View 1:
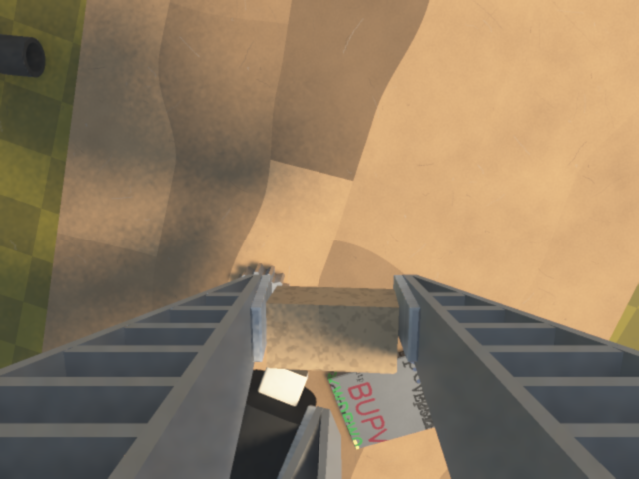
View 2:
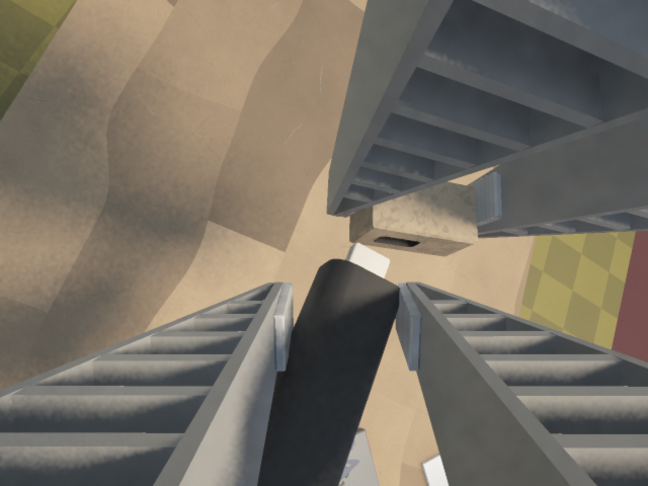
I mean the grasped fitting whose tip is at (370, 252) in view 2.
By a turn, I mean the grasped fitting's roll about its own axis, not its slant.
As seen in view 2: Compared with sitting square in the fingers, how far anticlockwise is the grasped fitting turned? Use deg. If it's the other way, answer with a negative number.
-22
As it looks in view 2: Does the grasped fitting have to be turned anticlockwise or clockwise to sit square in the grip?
Anticlockwise
